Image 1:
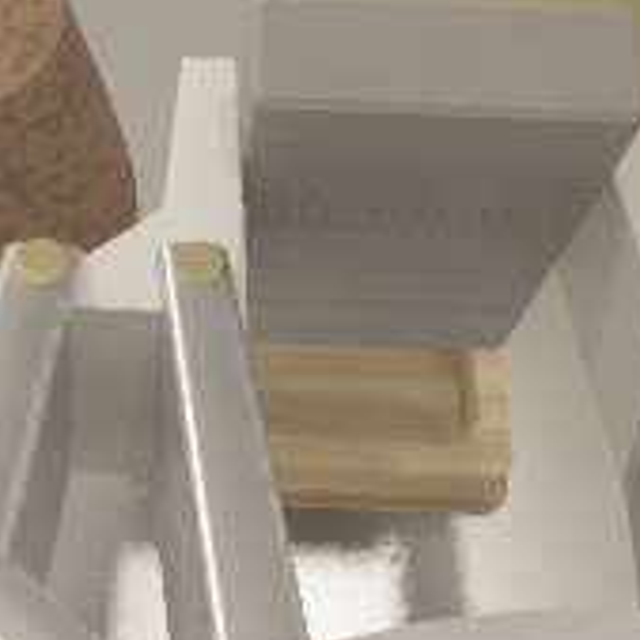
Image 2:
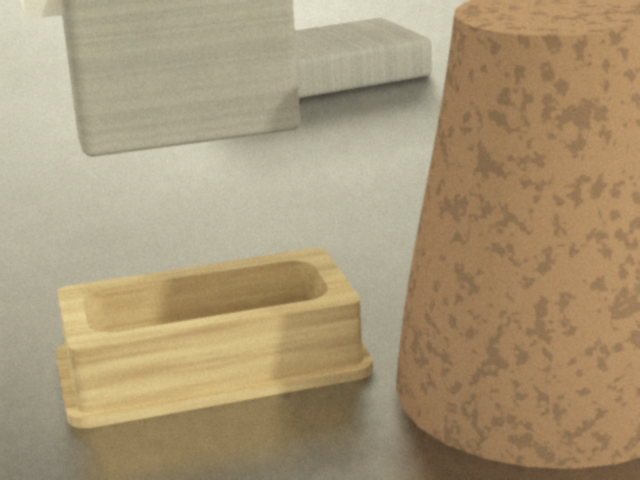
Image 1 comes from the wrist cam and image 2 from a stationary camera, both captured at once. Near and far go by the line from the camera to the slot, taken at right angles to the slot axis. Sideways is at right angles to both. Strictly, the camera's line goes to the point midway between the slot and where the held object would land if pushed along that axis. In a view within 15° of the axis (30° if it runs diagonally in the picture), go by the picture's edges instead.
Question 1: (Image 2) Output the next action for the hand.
It's lined up and straight, so push it straight in.
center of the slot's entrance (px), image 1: x=327, y=372
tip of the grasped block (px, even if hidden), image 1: x=357, y=298
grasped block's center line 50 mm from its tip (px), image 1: x=418, y=135
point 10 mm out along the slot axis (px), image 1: x=335, y=350
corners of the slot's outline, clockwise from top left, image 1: x=178, y=303, x=470, y=315, x=483, y=444, x=176, y=431
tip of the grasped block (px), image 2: x=189, y=134
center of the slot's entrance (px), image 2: x=205, y=294
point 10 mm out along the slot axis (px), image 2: x=201, y=247
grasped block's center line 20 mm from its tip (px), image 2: x=179, y=26
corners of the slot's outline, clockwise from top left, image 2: x=80, y=292, x=308, y=257, x=334, y=296, x=90, y=336
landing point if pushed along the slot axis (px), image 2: x=204, y=293
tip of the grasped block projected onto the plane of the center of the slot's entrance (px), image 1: x=328, y=375
